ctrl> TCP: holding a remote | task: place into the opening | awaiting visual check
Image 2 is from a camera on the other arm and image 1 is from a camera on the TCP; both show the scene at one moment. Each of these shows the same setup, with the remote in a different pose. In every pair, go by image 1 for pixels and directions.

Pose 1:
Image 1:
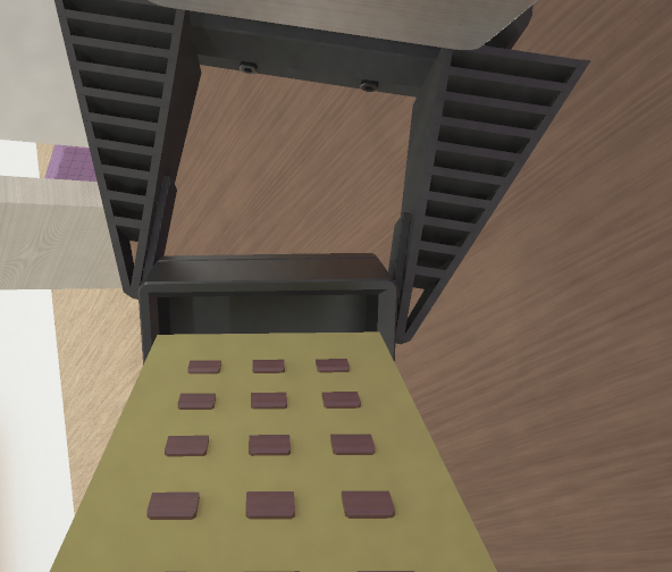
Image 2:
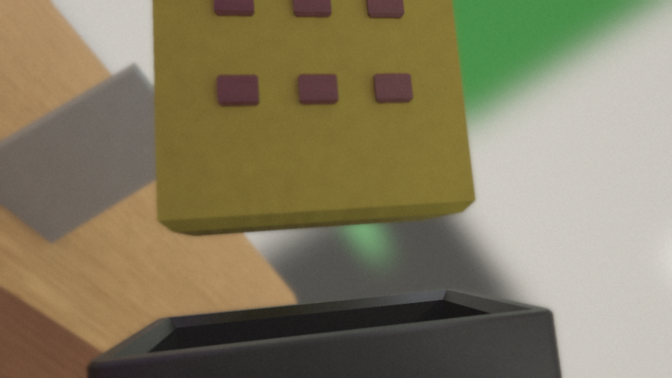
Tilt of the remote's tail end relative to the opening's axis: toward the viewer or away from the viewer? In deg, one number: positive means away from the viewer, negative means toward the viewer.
0

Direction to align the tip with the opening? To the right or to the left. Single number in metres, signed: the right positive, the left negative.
0.0000

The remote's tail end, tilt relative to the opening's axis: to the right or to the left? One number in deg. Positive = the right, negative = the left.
0

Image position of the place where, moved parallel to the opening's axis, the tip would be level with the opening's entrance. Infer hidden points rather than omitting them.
[268, 352]

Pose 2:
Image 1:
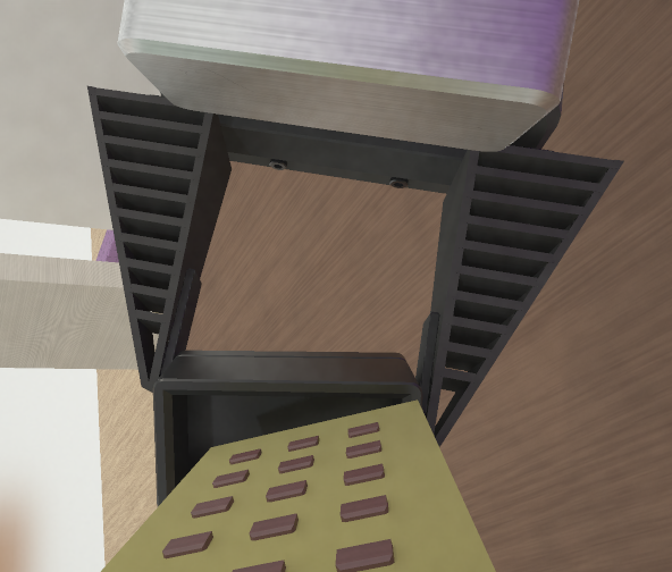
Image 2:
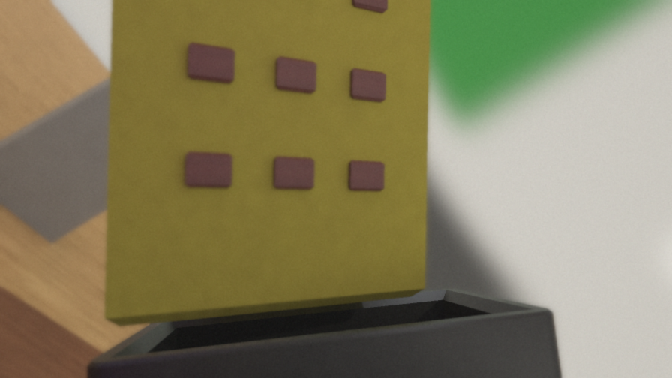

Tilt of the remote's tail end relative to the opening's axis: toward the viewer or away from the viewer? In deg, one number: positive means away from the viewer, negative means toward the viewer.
-8

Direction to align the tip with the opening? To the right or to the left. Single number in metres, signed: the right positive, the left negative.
-0.0076

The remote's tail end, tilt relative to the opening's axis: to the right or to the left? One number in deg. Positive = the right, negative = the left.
-5

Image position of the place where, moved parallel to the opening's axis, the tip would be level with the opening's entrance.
[324, 463]
